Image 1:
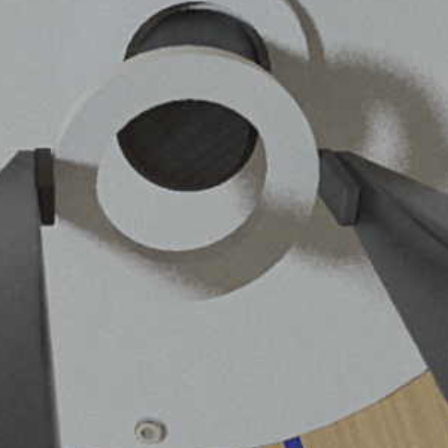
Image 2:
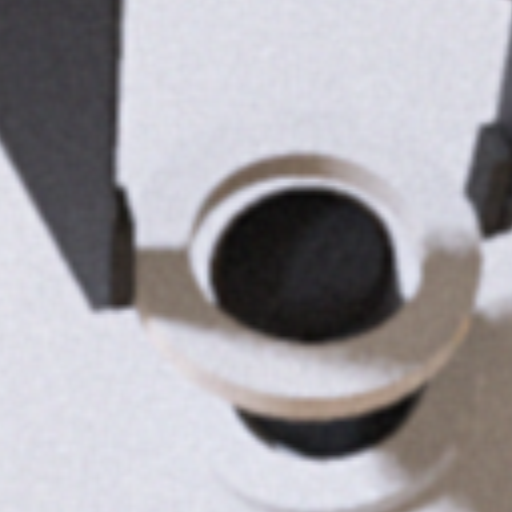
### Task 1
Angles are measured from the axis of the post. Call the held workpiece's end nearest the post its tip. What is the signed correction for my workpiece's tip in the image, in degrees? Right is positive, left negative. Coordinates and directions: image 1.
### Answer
11.7°
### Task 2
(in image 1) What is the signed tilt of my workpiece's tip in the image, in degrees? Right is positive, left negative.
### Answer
-11.7°
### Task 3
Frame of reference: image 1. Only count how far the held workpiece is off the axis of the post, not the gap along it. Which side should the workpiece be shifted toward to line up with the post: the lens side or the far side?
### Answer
the lens side
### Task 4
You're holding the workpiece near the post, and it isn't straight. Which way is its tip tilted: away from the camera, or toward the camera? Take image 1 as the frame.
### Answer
away
